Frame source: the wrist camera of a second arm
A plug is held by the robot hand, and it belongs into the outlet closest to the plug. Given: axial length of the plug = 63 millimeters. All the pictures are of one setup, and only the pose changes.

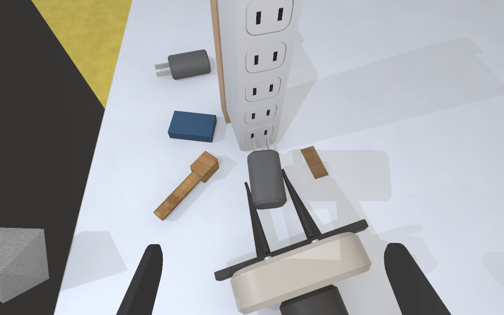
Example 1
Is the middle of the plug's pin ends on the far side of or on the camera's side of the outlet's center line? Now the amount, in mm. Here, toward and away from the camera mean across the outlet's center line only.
Far side, 1.9 mm
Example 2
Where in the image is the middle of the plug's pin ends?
(260, 138)
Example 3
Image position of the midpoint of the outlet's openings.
(259, 134)

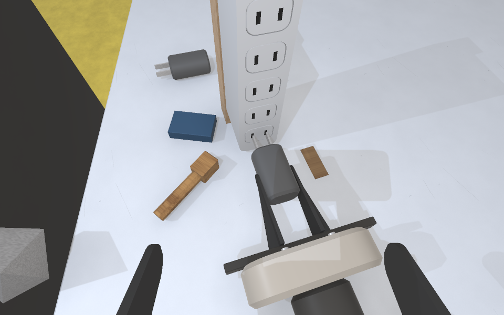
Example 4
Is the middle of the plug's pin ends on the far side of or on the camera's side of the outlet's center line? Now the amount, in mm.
0.0 mm
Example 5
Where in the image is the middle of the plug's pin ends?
(259, 135)
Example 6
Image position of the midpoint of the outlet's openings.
(259, 134)

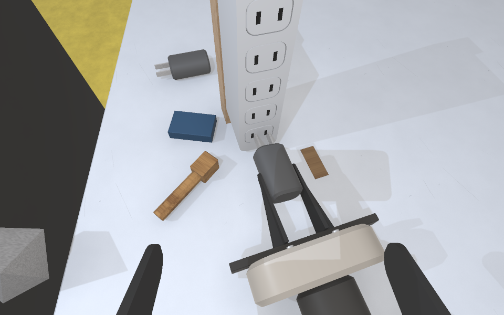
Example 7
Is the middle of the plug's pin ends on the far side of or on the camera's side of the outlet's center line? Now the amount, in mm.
Far side, 1.1 mm
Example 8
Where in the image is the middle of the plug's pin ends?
(261, 134)
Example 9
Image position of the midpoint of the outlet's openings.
(259, 134)

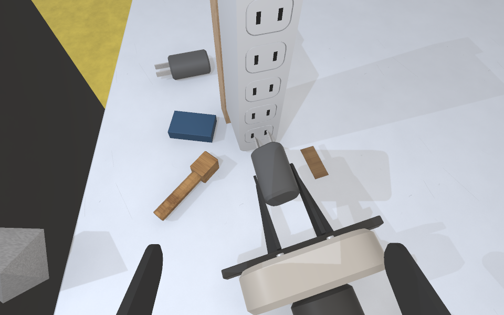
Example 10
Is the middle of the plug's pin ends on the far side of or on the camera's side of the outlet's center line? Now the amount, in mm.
Camera's side, 4.6 mm
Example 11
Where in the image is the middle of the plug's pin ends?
(261, 135)
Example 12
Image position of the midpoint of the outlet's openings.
(259, 134)

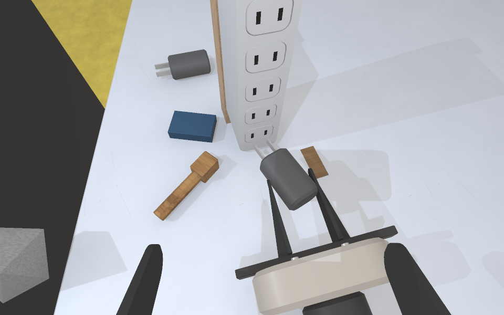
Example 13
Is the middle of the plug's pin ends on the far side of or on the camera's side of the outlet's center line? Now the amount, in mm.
Camera's side, 2.5 mm
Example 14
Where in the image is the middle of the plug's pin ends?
(261, 143)
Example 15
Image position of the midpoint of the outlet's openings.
(259, 134)

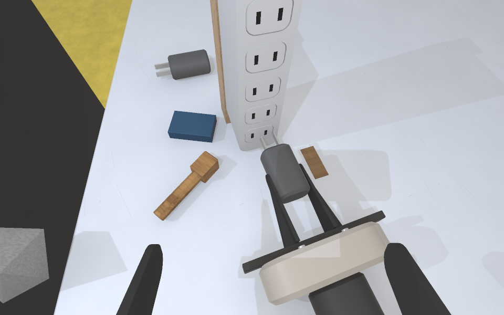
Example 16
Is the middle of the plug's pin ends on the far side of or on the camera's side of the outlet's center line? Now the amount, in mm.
Far side, 5.4 mm
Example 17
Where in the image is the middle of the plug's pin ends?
(267, 135)
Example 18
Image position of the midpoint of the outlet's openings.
(259, 134)
